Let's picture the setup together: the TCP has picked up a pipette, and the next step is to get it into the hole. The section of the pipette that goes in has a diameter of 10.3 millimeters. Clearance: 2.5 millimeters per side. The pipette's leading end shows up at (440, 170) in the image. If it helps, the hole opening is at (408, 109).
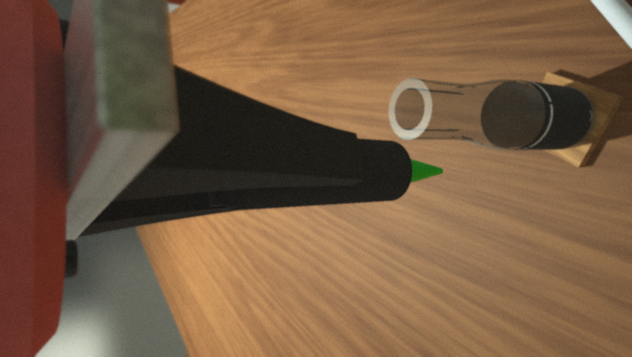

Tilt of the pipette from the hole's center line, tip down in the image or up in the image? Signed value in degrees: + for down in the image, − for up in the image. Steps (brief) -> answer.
Tip at (440, 170)
30 mm back along its center line: (376, 170)
If it were straight, that would be at (369, 174)
The difference has a component of 4.4 px up in the image
At about 3.42 px/mm, that's 4.4 / 3.42 = 1.3 mm
Its back end leans asin(1.3 / 30) = 2° that way, so its tip points down in the image
Final answer: 2
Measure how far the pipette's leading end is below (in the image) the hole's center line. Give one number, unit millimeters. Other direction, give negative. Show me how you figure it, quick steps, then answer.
Tip at (440, 170), hole at (408, 109)
Gap along the axis ≈ 0.3 mm
Pushed straight in, it lands at (441, 170)
Its miss has a component of 61.3 px down in the image
Scale that way ≈ 2.89 px/mm
Offset = 61.3 / 2.89 = 21.2 mm
Final answer: 21.2
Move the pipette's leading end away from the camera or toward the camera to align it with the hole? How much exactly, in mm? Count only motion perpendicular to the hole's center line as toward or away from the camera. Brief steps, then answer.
Tip at (440, 170), hole at (408, 109)
Gap along the axis ≈ 0.3 mm
Pushed straight in, it lands at (441, 170)
Its miss has a component of 34.1 px toward the camera
Scale that way ≈ 2.15 px/mm
Offset = 34.1 / 2.15 = 15.9 mm
Final answer: 15.9 mm away
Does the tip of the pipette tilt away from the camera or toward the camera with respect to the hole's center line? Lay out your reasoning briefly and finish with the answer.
Tip at (440, 170)
30 mm back along its center line: (376, 170)
If it were straight, that would be at (369, 174)
The difference has a component of 6.8 px toward the camera
At about 2.2 px/mm, that's 6.8 / 2.2 = 3.1 mm
Its back end leans asin(3.1 / 30) = 6° that way, so its tip points away from the camera
Final answer: Away
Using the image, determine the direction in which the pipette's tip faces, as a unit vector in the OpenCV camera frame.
[0.80, 0.00, 0.60]
